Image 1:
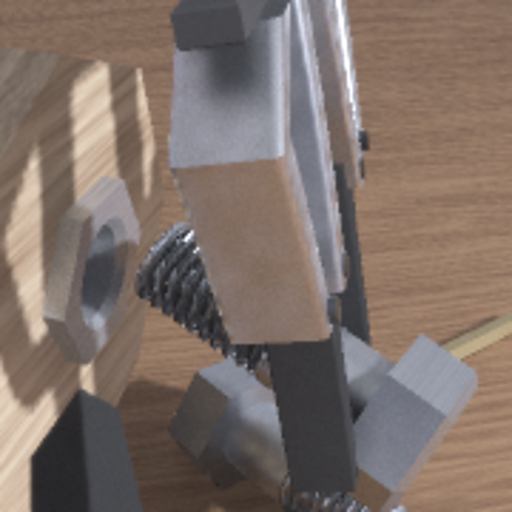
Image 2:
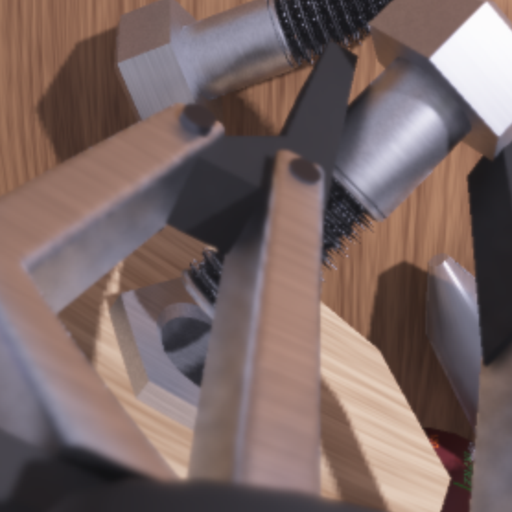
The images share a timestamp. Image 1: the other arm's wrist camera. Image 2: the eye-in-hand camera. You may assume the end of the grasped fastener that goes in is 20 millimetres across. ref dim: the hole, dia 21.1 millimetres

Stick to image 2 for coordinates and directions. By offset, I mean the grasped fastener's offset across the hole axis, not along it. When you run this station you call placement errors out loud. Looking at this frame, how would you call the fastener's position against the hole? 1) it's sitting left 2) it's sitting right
1

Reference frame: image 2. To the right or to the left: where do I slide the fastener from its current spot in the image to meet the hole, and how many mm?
To the right, 4.0 mm

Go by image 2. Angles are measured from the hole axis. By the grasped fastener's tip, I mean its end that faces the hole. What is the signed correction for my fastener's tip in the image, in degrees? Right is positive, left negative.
6.4°

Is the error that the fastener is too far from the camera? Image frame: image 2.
No

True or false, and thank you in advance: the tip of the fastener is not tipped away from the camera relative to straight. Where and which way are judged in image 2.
True

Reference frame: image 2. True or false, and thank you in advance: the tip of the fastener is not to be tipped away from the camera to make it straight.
False
